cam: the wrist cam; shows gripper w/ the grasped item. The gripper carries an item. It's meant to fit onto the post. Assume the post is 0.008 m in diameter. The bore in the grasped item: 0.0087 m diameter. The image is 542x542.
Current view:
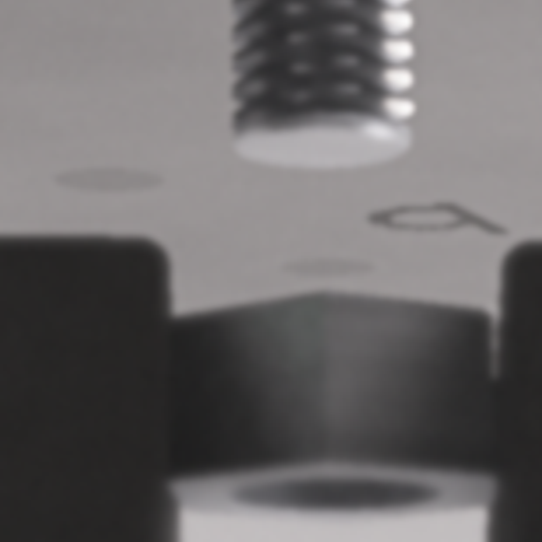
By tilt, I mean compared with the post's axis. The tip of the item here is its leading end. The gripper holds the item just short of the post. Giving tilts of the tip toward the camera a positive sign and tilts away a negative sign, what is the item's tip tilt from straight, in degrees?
-4°
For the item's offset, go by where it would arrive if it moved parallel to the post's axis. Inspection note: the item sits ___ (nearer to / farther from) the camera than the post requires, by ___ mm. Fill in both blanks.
Nearer to, 5.4 mm
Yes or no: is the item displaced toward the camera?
Yes
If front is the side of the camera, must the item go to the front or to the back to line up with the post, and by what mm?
To the back, 5.4 mm.
